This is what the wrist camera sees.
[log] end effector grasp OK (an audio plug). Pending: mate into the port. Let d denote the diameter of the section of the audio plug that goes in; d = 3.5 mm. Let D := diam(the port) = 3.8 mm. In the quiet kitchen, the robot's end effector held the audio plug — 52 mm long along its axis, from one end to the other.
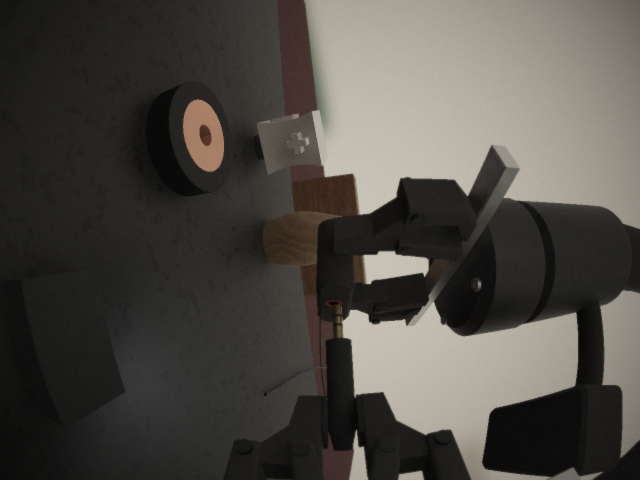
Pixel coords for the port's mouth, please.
[333, 303]

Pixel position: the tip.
[336, 305]

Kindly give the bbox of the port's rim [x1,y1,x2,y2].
[328, 301, 338, 305]

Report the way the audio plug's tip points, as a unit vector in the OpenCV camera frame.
[-0.03, -0.82, 0.57]

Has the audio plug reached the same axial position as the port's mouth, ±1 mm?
yes

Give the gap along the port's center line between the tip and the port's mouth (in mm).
0 mm

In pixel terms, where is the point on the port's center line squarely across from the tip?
[333, 303]

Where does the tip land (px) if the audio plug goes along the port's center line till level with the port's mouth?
[336, 304]

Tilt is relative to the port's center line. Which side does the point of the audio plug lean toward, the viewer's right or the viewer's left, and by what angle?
The viewer's left, 2°

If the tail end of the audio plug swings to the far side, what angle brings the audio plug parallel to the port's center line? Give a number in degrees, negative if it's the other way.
0

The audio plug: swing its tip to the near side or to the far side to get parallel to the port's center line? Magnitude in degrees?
0 degrees
